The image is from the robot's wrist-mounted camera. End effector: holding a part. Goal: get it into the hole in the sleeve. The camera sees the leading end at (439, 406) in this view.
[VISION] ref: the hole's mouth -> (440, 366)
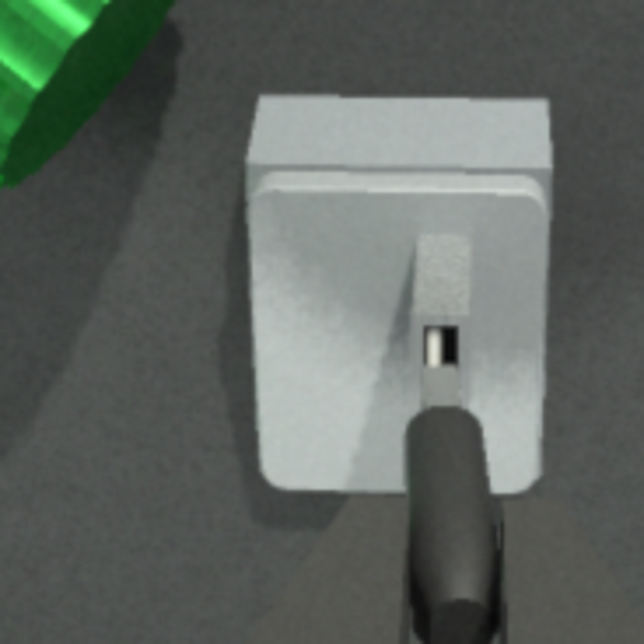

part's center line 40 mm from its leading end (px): (456, 598)
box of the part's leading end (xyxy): [421, 364, 457, 446]
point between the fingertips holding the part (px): (454, 550)
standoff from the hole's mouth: 7.0 mm
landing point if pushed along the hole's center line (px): (440, 379)
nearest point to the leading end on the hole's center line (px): (439, 392)
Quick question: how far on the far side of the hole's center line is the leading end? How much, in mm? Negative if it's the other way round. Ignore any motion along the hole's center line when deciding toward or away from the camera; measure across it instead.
2.1
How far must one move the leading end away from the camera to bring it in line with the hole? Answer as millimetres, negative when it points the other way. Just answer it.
-2.1
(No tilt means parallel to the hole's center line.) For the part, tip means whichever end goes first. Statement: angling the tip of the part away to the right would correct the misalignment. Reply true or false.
true
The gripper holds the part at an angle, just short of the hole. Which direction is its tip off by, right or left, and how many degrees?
Left, 3 degrees
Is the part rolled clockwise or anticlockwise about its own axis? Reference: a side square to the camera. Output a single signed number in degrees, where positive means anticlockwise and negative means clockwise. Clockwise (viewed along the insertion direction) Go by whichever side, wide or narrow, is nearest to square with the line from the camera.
-5
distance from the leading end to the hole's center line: 2.1 mm
